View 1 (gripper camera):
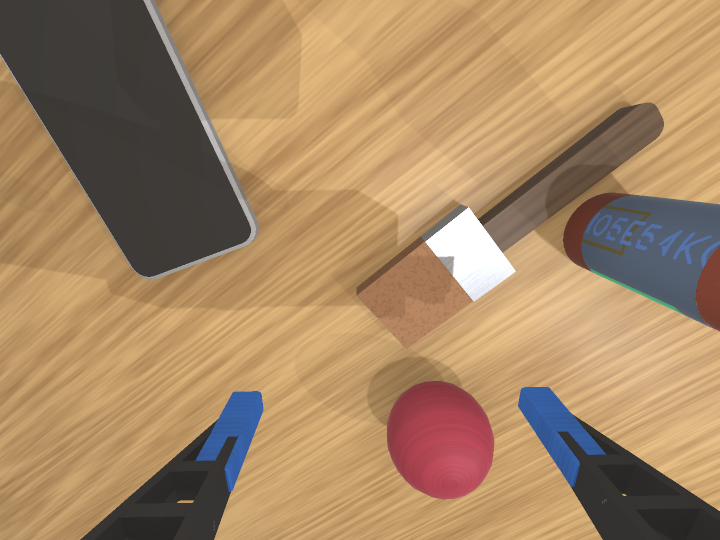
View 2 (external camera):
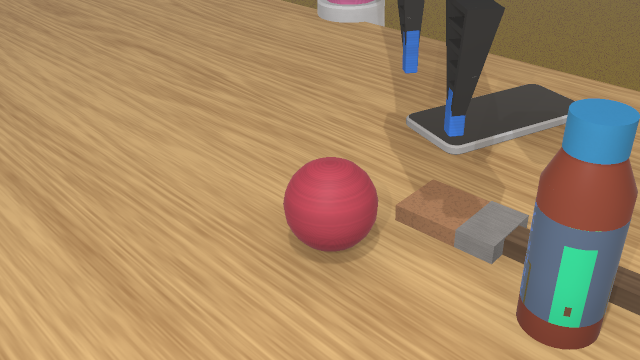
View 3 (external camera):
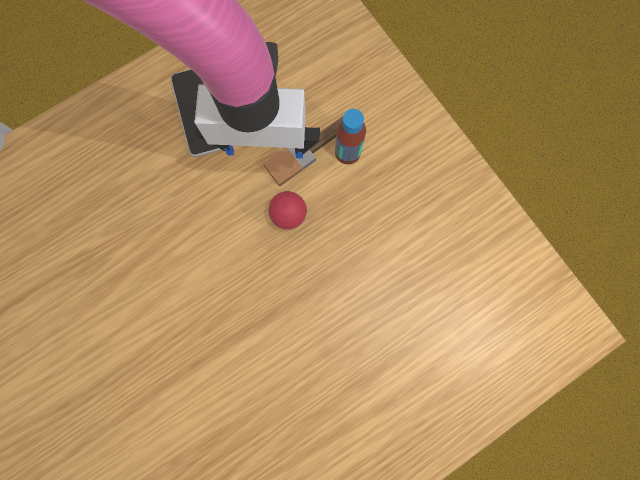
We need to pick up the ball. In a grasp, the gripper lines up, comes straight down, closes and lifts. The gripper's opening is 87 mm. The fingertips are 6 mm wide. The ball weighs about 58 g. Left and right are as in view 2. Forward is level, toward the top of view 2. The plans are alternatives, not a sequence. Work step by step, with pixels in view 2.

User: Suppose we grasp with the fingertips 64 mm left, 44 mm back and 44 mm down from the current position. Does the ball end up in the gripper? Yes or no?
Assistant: Open fingertips: (319, 163) and (339, 241)
Their height above the table: 34 mm
Way in: clear.
The fingers overlap it by 23 mm from their tips.
Width at the pads: 55 mm
Once gripped, the pads press on it about 10° from head-on.
Weight: about 58 g
Center of mass: (330, 204), 2 mm horizontally from the middle of where it's gripped
The pads can hold that.
Answer: Yes

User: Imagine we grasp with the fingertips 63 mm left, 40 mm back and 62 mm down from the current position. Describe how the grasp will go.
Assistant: Open fingertips: (322, 183) and (342, 262)
Their height above the table: 17 mm
Way in: clear.
The fingers overlap it by 40 mm from their tips.
Width at the pads: 56 mm
Once gripped, the pads press on it head-on.
Weight: about 58 g
Center of mass: (330, 204), 1 mm horizontally from the middle of where it's gripped
The pads can hold that.
Answer: It's held firmly, and lifts cleanly.

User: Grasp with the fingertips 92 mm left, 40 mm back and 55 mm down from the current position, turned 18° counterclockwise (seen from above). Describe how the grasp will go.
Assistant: Open fingertips: (258, 180) and (313, 250)
Their height above the table: 23 mm
Way in: clear.
The fingers overlap it by 22 mm from their tips.
They only catch its edge, so the first finger pushes it aside.
Answer: A finger catches its edge, and pushes it aside.

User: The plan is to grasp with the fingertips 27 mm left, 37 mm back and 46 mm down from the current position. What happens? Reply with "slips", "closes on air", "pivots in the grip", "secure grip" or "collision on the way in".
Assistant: Open fingertips: (374, 160) and (406, 235)
Their height above the table: 32 mm
Way in: clear.
Between the pads: nothing. They close 4 mm to the side of it.
Answer: closes on air

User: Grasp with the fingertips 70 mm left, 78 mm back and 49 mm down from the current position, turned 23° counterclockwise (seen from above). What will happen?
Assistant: Open fingertips: (282, 204) and (363, 283)
Their height above the table: 29 mm
Way in: a finger hits the ball at (287, 188).
Answer: A finger hits the ball on the way in.

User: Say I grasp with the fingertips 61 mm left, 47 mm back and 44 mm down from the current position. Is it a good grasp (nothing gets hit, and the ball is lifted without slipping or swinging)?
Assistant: Open fingertips: (323, 165) and (345, 244)
Their height above the table: 34 mm
Way in: clear.
The fingers overlap it by 23 mm from their tips.
Width at the pads: 55 mm
Once gripped, the pads press on it about 10° from head-on.
Weight: about 58 g
Center of mass: (330, 204), 2 mm horizontally from the middle of where it's gripped
The pads can hold that.
Answer: Yes

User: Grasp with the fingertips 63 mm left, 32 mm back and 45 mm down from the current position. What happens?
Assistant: Open fingertips: (320, 156) and (340, 230)
Their height above the table: 33 mm
Way in: clear.
The fingers overlap it by 24 mm from their tips.
Width at the pads: 55 mm
Once gripped, the pads press on it about 10° from head-on.
Weight: about 58 g
Center of mass: (330, 204), 2 mm horizontally from the middle of where it's gripped
The pads can hold that.
Answer: It's held firmly, and lifts cleanly.
